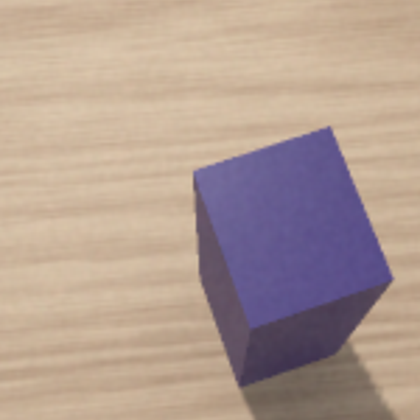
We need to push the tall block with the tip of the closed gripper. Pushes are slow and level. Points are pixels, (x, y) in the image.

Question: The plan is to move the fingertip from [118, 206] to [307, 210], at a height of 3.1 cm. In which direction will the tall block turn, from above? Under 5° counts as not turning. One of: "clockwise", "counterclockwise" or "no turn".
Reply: clockwise
